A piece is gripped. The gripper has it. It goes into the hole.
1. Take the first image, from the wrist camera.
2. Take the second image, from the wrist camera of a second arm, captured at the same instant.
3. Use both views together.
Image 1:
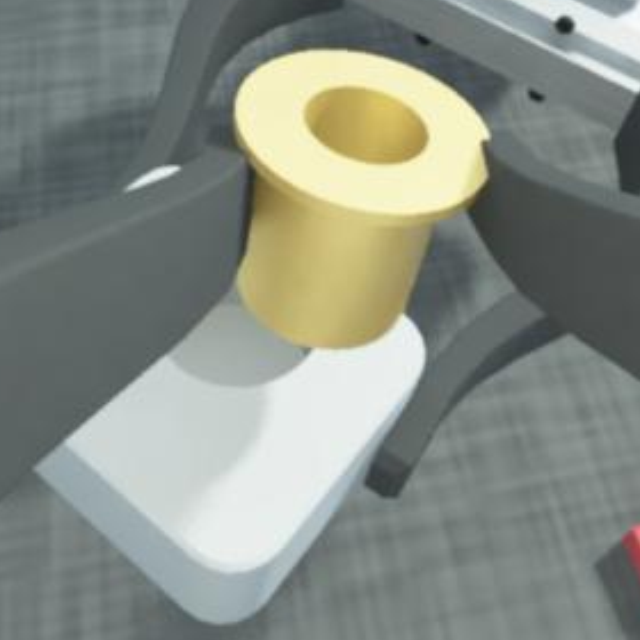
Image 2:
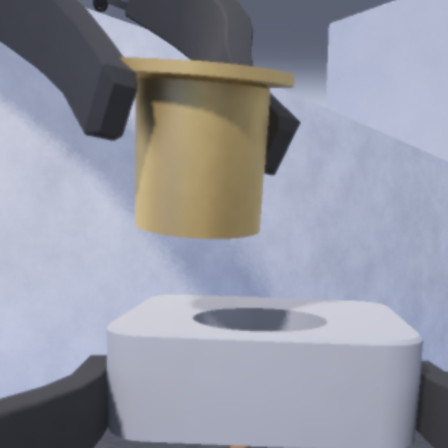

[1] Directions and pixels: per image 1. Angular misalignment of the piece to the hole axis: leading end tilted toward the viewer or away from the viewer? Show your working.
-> If it were straight, the piece would be seen about 36° from end-on
It's seen about 45° from end-on
Its rear end leans 45 - 36 = 9° away from the viewer, so its leading end points toward the viewer
So: Toward

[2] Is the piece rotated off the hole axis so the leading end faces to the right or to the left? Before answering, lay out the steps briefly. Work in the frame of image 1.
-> Leading end at [322, 281]
20 mm back along its center line: [351, 177]
If it were straight, that would be at [344, 192]
The difference has a component of 5.3 px to the right
At about 7.51 px/mm, that's 5.3 / 7.51 = 0.7 mm
Its rear end leans asin(0.7 / 20) = 2° that way, so its leading end points to the left
So: Left

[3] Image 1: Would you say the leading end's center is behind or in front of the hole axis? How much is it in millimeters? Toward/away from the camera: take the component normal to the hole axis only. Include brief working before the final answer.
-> Image 1: leading end at [322, 281], hole at [238, 308]
Image 2: leading end at [198, 226], hole at [260, 318]
Let g be the gap along the axis, d the offset away from image 1's camera, and s the offset to the right in image 1
s ≈ 11.9 mm
In image 1 it looks 5.2 mm out along the axis: 0.56 g + 0.83 d - 0.06 s = 5.2
In image 2 it looks 18.2 mm out along the axis: 0.98 g - 0.15 d - 0.08 s = 18.2
Solving: g = 18.7 mm, d = -5.5 mm
So: In front, 5.5 mm
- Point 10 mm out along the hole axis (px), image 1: [243, 272]
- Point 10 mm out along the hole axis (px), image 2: [261, 270]
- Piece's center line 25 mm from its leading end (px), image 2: [203, 92]
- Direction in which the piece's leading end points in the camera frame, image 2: [-0.07, 0.94, 0.34]
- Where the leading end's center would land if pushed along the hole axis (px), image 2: [197, 317]
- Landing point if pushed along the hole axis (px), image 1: [305, 350]

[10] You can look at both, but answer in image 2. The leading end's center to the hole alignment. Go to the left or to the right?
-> Right

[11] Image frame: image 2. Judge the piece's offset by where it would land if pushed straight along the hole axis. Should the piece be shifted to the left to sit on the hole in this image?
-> No

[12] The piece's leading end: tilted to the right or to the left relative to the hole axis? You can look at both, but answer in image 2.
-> Left

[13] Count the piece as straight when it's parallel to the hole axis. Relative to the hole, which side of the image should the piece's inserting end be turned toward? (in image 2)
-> Right
